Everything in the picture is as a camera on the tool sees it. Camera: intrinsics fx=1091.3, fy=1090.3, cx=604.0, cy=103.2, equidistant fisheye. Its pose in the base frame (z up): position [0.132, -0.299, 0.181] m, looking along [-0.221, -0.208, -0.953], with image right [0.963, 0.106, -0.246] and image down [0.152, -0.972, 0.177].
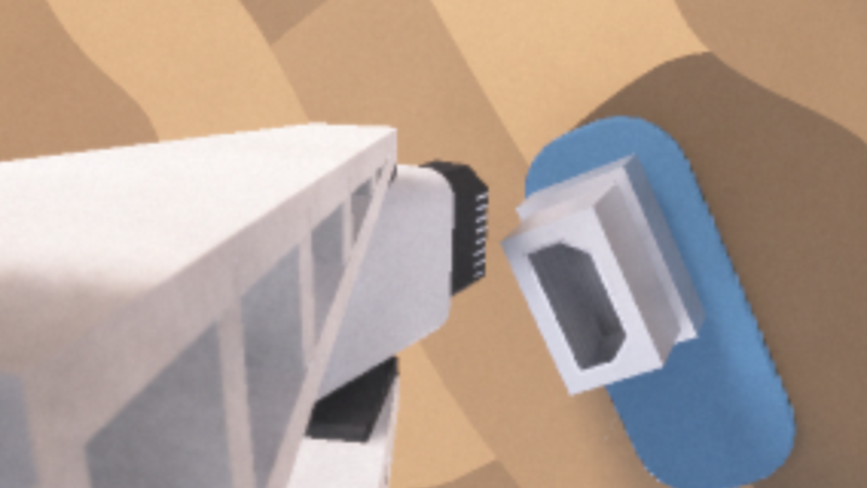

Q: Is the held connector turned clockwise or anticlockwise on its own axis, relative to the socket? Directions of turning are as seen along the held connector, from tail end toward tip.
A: Clockwise

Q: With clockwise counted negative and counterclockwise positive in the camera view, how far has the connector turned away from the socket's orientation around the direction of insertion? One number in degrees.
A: -27°

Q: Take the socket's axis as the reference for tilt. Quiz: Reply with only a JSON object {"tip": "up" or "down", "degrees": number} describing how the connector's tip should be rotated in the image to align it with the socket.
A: {"tip": "up", "degrees": 4}

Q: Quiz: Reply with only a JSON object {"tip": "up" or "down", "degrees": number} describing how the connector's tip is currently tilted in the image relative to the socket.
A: {"tip": "down", "degrees": 4}

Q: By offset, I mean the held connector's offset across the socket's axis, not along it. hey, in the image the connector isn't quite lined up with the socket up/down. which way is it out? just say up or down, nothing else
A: up

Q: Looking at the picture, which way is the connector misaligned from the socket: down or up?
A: Up

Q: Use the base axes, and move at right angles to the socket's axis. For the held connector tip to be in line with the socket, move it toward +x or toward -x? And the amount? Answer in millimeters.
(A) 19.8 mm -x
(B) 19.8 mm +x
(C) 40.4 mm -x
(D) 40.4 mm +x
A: B

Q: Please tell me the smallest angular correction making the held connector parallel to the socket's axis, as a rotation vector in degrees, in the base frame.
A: [4, 6, 0]

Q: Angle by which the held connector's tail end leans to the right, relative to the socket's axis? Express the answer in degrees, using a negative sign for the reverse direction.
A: -5

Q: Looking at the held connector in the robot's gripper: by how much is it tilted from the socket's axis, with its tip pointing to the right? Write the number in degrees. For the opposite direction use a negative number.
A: 5

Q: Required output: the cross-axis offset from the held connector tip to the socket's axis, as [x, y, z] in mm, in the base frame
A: [19.8, -9.6, 0.0]

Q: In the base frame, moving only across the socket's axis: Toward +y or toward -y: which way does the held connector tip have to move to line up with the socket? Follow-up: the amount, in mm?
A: -y, 9.6 mm
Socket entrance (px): (581, 304)
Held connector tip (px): (460, 227)
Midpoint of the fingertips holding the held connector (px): (356, 265)
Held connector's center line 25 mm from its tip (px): (377, 264)
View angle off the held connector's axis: 30°
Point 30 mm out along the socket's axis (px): (519, 383)
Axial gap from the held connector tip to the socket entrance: 2.3 mm
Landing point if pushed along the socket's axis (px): (465, 223)
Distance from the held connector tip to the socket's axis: 22.0 mm
